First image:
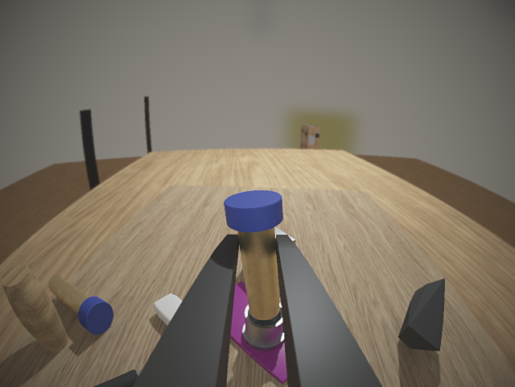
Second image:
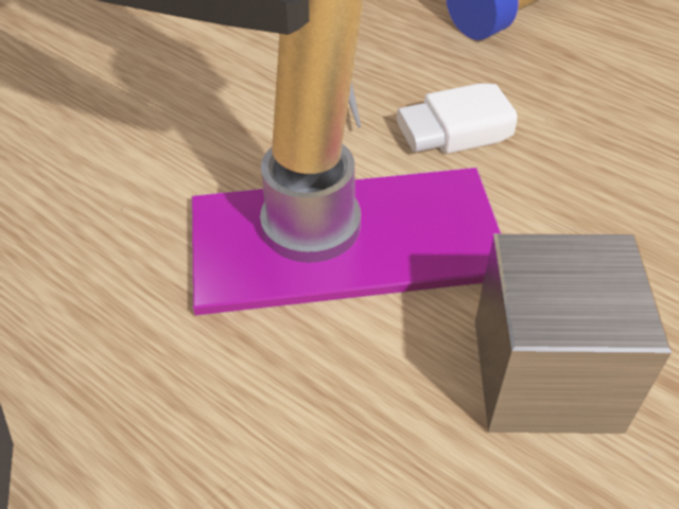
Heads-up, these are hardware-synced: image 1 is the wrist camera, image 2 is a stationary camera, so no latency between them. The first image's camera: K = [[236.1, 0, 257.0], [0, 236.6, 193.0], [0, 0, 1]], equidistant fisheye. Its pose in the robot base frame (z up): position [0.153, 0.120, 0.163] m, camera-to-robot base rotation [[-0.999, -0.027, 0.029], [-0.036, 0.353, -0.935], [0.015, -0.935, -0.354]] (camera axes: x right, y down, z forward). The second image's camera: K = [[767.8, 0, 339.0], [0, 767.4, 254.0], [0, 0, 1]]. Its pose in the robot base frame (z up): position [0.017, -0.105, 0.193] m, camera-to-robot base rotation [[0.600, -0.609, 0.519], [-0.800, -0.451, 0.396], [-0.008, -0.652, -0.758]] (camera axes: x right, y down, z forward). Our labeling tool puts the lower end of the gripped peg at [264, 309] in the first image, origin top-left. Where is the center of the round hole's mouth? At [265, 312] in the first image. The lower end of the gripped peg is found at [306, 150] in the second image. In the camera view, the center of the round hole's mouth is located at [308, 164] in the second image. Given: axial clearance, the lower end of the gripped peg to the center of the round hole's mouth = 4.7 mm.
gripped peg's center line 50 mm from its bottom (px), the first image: [257, 247]
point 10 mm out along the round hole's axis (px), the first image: [265, 303]
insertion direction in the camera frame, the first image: [-0.01, 0.94, 0.35]
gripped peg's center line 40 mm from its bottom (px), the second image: [318, 32]
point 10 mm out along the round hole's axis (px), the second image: [306, 139]
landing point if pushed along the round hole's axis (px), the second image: [307, 162]
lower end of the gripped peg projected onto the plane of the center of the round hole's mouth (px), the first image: [264, 313]

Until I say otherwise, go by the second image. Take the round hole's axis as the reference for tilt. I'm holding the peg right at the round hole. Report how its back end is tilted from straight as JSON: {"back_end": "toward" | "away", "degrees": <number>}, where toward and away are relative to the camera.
{"back_end": "away", "degrees": 2.3}

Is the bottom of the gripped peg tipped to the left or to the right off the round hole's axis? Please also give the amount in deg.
left, 7.1°

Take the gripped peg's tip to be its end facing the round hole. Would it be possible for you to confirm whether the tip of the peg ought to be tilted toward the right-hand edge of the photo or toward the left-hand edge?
It ought to be tilted toward the right-hand edge.

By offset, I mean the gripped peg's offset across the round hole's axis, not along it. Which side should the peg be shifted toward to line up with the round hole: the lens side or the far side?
the lens side

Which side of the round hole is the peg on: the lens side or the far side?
the far side

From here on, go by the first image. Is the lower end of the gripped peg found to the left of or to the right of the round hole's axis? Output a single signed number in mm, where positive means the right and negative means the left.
-1
